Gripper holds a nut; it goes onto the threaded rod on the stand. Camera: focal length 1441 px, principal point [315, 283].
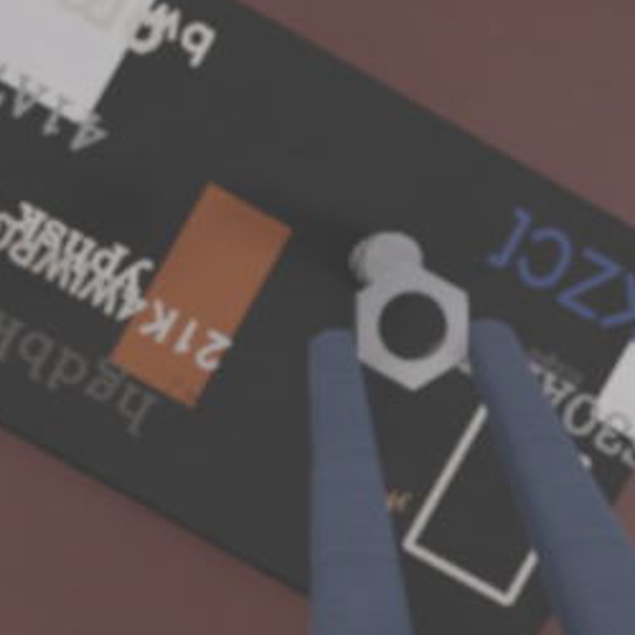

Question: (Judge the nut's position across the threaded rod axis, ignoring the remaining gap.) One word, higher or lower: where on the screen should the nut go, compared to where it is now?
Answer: higher
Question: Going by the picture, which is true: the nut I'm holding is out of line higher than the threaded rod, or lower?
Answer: lower
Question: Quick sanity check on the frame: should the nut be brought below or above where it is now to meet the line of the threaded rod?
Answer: Above
